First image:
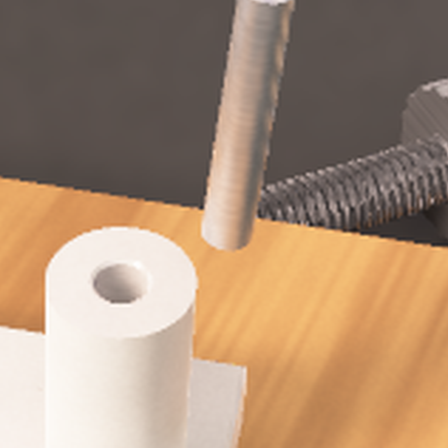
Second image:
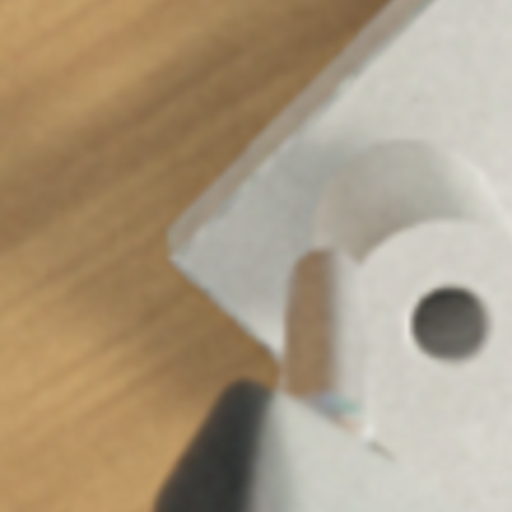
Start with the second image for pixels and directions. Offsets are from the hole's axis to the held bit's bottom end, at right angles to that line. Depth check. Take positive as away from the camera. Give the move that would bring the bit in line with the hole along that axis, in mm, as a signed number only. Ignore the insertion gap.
+9
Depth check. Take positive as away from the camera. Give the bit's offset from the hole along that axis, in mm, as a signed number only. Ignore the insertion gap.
-9
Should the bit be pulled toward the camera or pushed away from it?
pushed
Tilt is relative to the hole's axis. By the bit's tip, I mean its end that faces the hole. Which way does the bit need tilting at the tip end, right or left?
Left
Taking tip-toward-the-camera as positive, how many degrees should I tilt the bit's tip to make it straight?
2 degrees
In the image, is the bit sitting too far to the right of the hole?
No
